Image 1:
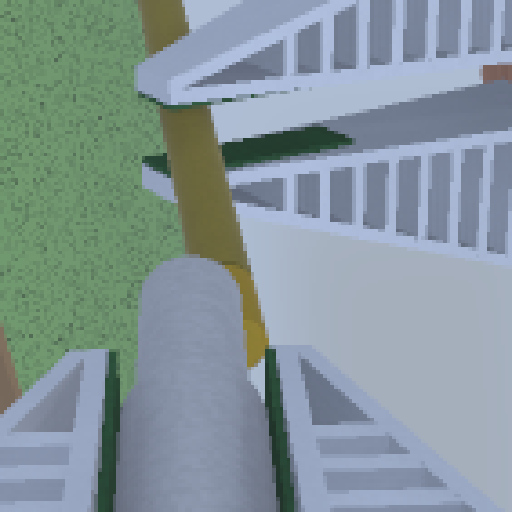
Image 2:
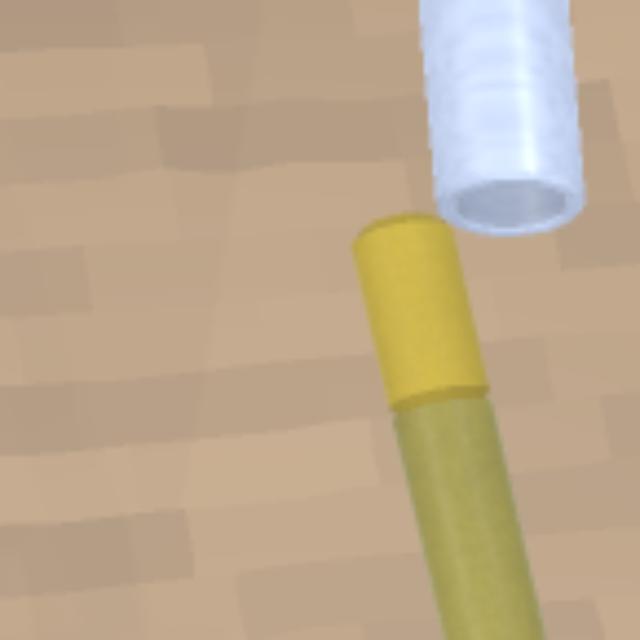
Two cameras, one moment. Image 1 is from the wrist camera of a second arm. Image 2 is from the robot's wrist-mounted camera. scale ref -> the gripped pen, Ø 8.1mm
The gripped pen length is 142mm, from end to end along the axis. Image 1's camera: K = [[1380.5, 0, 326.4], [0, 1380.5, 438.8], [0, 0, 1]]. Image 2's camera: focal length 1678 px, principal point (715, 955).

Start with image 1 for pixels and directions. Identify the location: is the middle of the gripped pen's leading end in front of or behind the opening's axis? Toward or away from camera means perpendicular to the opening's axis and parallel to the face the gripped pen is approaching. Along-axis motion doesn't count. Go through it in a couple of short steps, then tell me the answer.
Image 1: leading end at (238, 350), opening at (190, 300)
Image 2: leading end at (399, 226), opening at (511, 208)
Let g be the gap along the axis, d the offset away from image 1's camera, and s the offset to the right in image 1
s ≈ 5.4 mm
In image 1 it looks -6.3 mm out along the axis: 0.45 g - 0.89 d + 0.03 s = -6.3
In image 2 it looks 0.9 mm out along the axis: 0.93 g - 0.01 d - 0.38 s = 0.9
Solving: g = 3.3 mm, d = 8.9 mm
=> Behind
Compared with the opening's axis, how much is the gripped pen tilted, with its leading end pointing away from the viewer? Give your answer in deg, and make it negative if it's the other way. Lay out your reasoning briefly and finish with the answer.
Leading end at (238, 350)
50 mm back along its center line: (194, 154)
If it were straight, that would be at (224, 195)
The difference has a component of 43.9 px toward the viewer
At about 6.2 px/mm, that's 43.9 / 6.2 = 7.1 mm
Its rear end leans asin(7.1 / 50) = 8° that way, so its leading end points away from the viewer
=> 8
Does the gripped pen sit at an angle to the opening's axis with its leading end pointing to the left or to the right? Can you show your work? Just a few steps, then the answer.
Leading end at (238, 350)
50 mm back along its center line: (194, 154)
If it were straight, that would be at (224, 195)
The difference has a component of 28.0 px to the left
At about 6.56 px/mm, that's 28.0 / 6.56 = 4.3 mm
Its rear end leans asin(4.3 / 50) = 5° that way, so its leading end points to the right
=> Right
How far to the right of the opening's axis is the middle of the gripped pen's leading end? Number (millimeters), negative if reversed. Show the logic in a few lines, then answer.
Leading end at (238, 350), opening at (190, 300)
Gap along the axis ≈ 3.3 mm
Pushed straight in, it lands at (239, 363)
Its miss has a component of 44.9 px to the right
Scale that way ≈ 8.34 px/mm
Offset = 44.9 / 8.34 = 5.4 mm
=> 5.4
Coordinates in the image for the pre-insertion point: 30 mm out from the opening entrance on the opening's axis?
(187, 202)
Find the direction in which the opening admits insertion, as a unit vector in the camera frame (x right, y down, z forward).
[0.10, 0.53, -0.84]
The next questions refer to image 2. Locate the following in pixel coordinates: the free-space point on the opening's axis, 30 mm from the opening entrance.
(543, 579)
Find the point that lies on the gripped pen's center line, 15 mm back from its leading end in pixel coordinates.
(445, 422)
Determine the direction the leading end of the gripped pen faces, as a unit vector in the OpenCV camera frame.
[-0.21, -0.97, -0.14]
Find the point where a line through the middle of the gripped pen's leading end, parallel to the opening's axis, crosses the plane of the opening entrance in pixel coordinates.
(395, 183)
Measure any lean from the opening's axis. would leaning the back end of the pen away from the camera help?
no
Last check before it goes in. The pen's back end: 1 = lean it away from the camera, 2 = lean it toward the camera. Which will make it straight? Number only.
2
